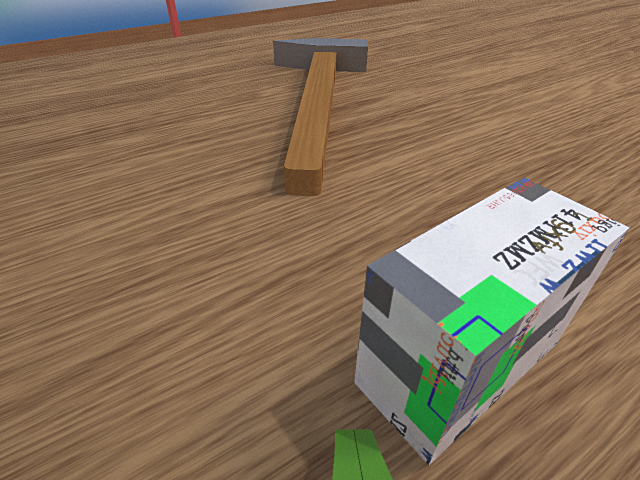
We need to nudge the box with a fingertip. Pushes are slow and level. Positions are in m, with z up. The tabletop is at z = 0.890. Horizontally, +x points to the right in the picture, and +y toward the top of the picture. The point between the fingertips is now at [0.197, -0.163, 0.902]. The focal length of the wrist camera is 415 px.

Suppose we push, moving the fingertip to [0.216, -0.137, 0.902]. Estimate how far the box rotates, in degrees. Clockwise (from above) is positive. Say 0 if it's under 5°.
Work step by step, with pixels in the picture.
The push goes from [353, 436] to [403, 363].
In the picture, it goes mostly up.
The center of mass is at [479, 312]. Projected to the push's height, it's at [466, 344].
The push's line passes left of the center of mass.
Pushing up, left of the center of mass, turns it clockwise.
Answer: 7
